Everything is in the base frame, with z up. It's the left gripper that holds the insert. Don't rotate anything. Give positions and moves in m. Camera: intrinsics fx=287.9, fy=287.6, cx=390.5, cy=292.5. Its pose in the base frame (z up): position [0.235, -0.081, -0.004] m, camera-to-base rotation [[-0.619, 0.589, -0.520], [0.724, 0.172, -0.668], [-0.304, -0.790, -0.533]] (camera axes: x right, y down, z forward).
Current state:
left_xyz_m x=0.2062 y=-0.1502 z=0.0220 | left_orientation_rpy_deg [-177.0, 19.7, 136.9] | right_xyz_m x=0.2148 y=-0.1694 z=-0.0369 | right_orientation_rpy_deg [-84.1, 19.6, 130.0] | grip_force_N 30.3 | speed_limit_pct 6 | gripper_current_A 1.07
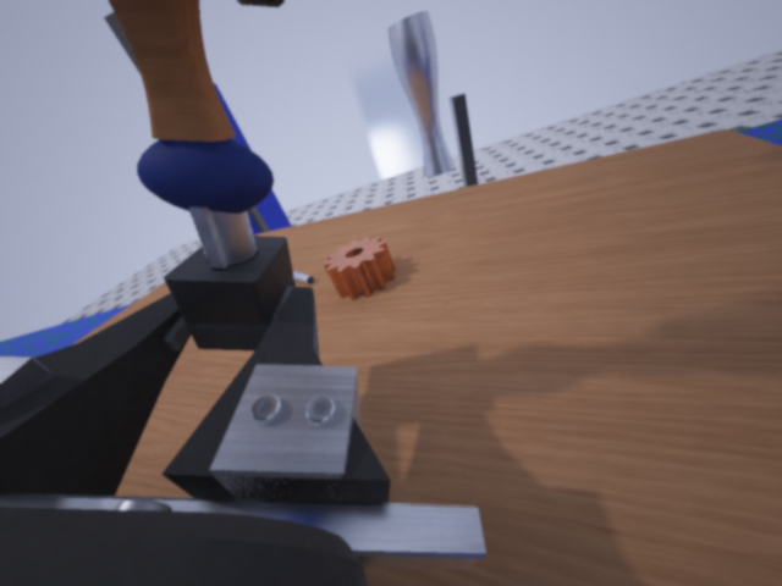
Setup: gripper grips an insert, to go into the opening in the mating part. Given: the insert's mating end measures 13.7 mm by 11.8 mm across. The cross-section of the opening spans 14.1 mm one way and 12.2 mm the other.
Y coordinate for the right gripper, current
-0.1694

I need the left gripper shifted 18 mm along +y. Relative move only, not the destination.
x=0.0000 y=0.0180 z=0.0000

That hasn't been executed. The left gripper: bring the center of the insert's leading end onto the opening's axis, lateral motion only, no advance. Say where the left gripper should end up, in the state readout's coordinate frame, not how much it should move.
x=0.2061 y=-0.1503 z=0.0220

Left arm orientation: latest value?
[-177.0, 19.7, 136.9]
